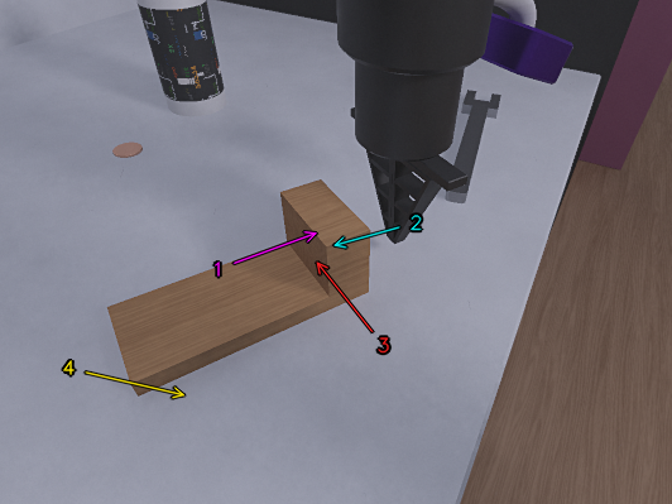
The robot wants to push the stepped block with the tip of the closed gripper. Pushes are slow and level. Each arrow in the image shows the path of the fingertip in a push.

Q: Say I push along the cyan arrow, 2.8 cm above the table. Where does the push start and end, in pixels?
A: From (399, 227) to (335, 245)

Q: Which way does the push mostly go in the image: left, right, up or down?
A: left

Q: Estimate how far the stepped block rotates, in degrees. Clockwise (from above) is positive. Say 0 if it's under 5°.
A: 0
